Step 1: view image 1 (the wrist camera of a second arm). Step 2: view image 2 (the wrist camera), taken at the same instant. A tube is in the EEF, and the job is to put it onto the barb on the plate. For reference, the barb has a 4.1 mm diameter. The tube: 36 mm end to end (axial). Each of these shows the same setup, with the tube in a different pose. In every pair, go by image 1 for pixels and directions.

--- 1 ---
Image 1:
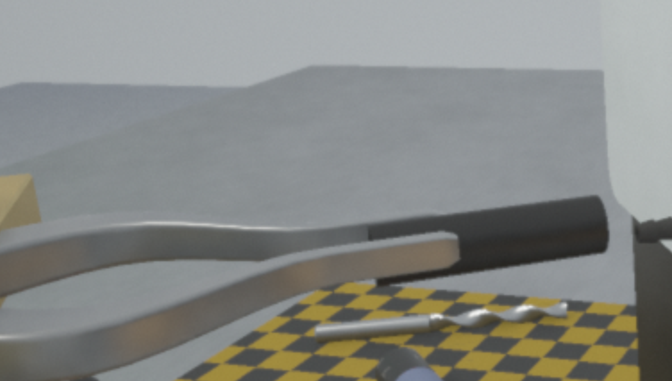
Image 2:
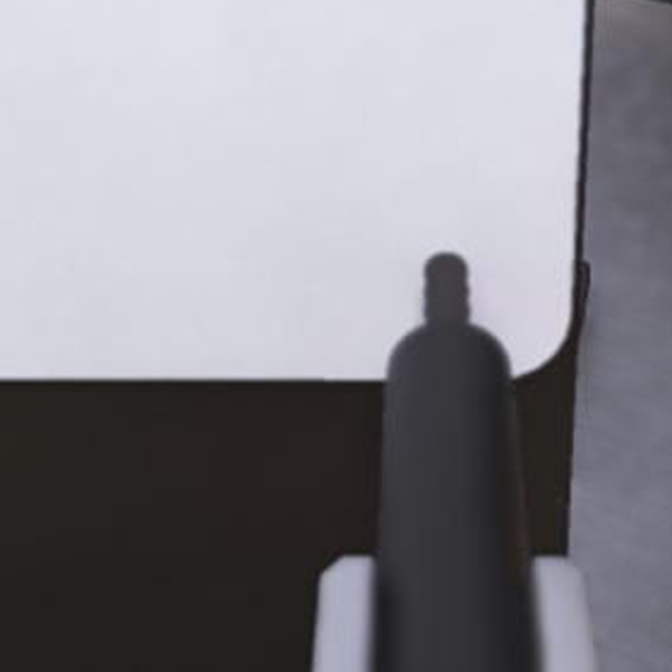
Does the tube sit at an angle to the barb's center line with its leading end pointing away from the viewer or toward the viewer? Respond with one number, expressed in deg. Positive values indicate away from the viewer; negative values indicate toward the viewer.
0
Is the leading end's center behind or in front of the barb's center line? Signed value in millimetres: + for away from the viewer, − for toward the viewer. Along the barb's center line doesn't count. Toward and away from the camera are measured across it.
-0.8
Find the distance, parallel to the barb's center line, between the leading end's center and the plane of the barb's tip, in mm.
6.0 mm

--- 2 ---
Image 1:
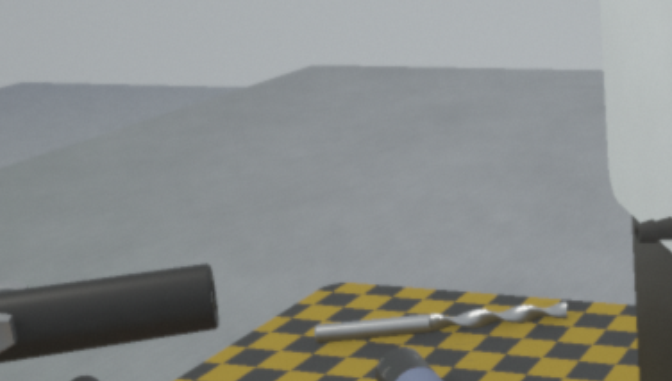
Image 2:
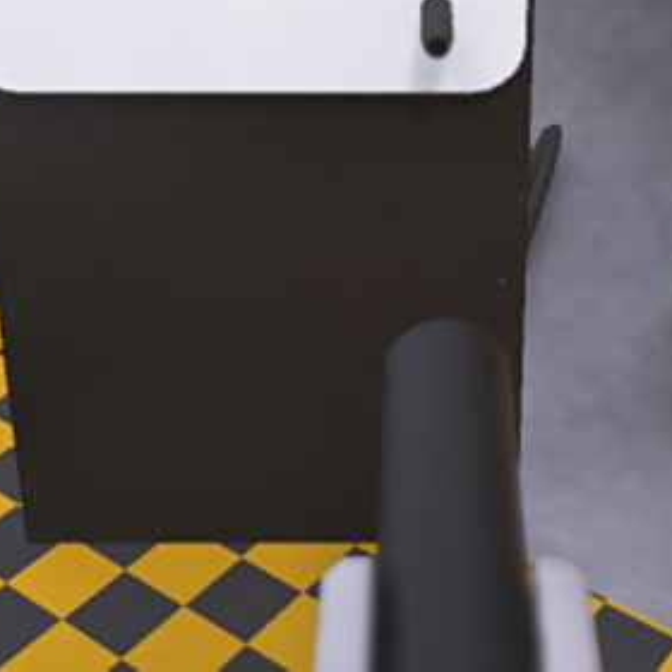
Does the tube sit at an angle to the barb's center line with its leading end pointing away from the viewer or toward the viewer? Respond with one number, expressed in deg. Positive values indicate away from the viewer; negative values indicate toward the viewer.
0
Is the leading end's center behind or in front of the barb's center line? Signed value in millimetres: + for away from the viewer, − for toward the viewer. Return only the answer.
0.0
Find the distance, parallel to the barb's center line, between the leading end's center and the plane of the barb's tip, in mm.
64.2 mm

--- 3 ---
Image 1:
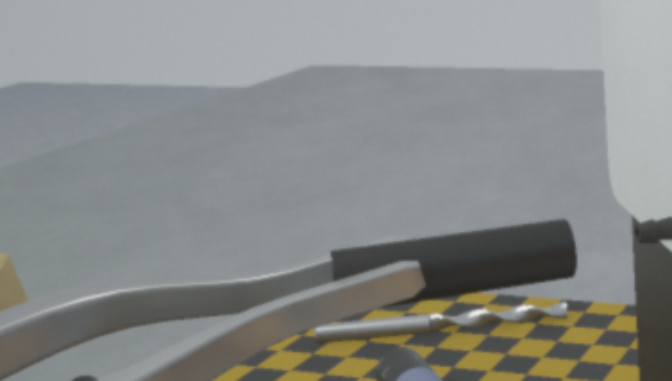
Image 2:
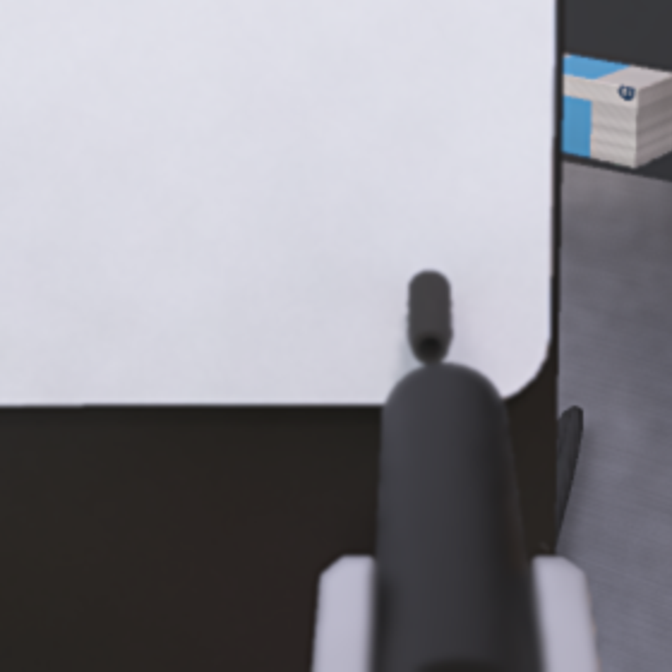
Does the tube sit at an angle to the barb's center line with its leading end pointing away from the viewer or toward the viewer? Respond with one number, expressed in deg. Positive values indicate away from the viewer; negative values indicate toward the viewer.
0
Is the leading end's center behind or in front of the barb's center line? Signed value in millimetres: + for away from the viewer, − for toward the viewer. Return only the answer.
-0.8
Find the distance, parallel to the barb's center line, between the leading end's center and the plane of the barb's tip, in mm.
11.8 mm
